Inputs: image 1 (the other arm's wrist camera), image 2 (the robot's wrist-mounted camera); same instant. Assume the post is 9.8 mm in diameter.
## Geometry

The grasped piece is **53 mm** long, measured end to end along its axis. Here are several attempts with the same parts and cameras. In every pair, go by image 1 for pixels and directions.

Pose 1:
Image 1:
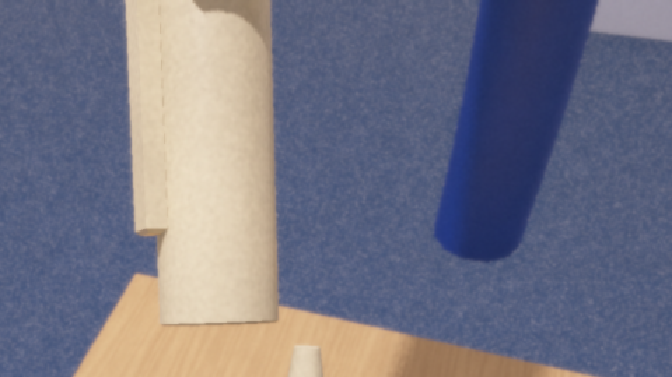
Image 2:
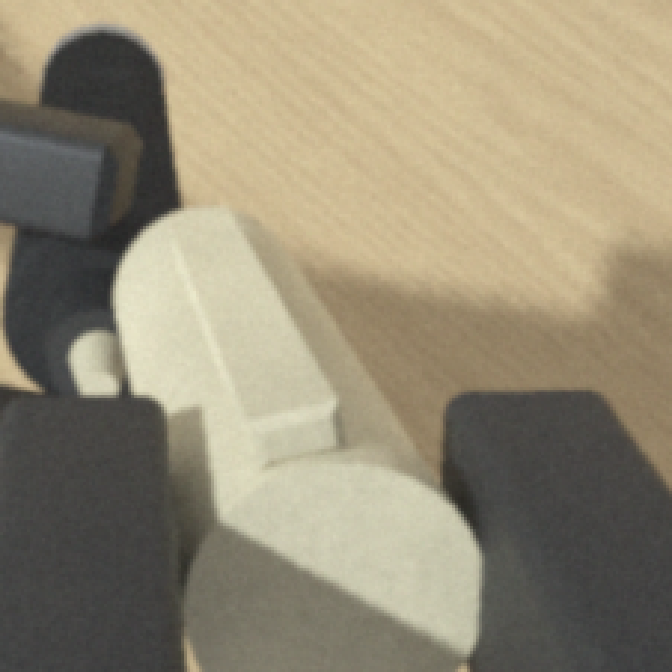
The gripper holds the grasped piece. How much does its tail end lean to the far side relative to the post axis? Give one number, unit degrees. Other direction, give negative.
2
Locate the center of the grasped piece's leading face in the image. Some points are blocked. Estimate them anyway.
[219, 324]

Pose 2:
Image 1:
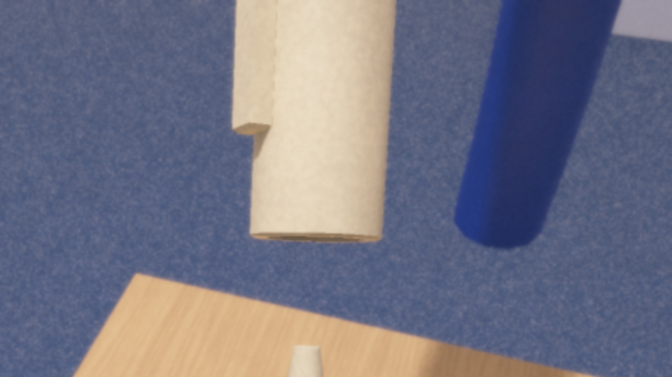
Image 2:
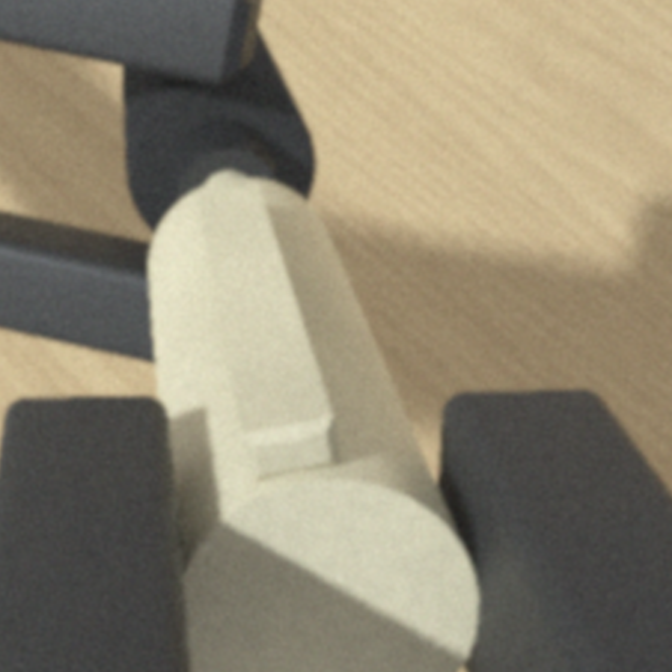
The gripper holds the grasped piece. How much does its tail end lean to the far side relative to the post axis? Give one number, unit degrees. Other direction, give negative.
0
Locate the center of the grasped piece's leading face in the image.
[315, 239]

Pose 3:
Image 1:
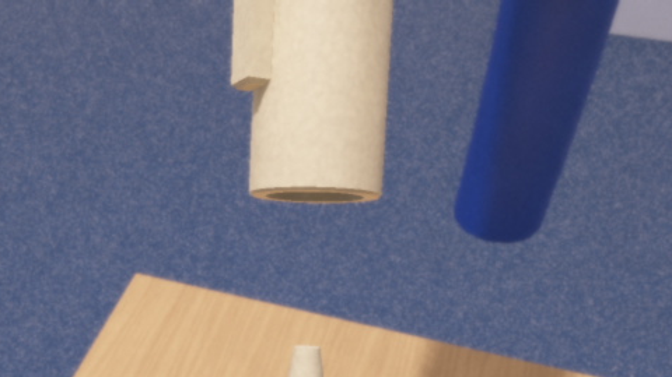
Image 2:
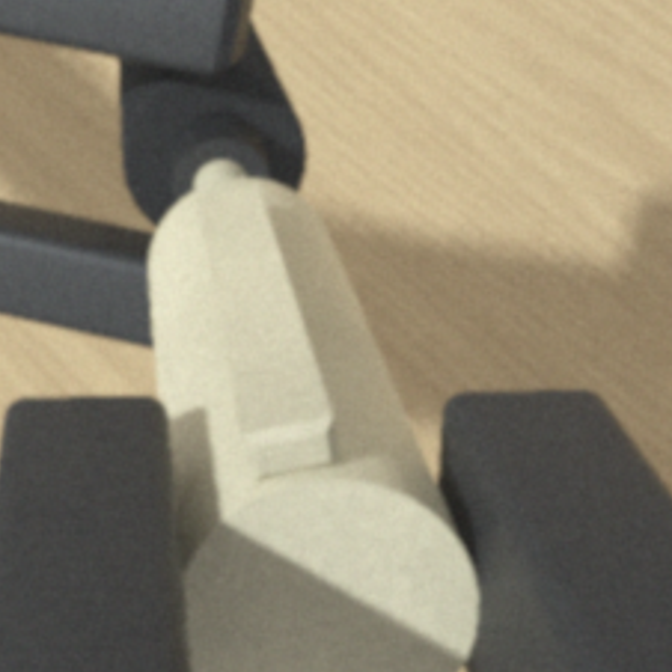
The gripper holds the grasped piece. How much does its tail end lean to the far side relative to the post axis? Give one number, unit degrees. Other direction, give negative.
0
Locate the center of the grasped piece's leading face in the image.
[314, 197]

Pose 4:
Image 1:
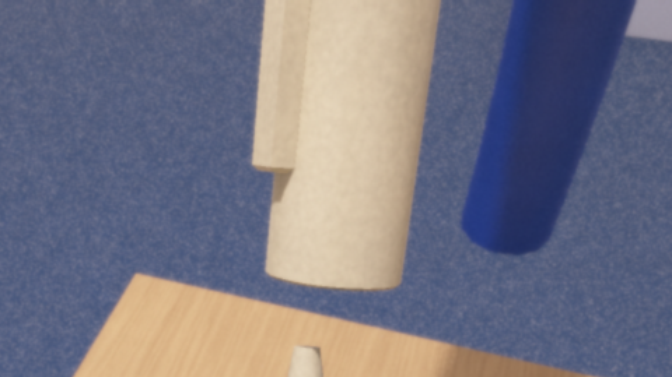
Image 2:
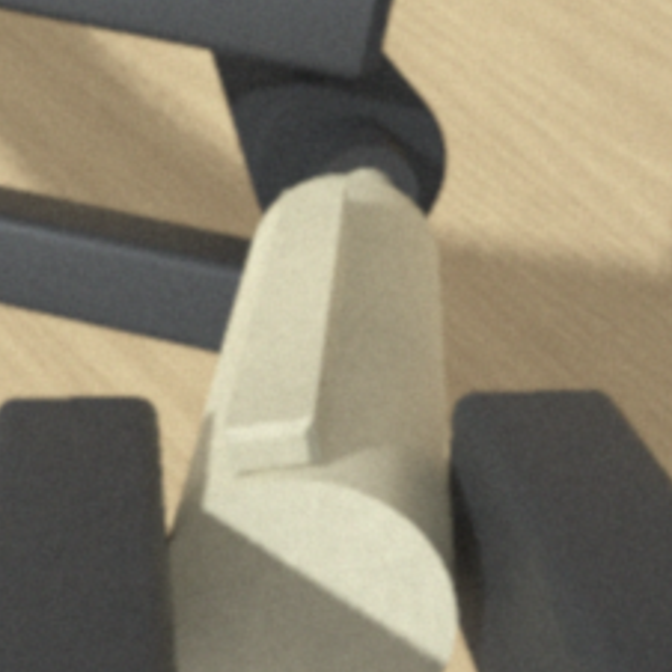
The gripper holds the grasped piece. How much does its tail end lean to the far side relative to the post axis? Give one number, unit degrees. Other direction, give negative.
-9
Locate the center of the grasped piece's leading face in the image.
[332, 278]
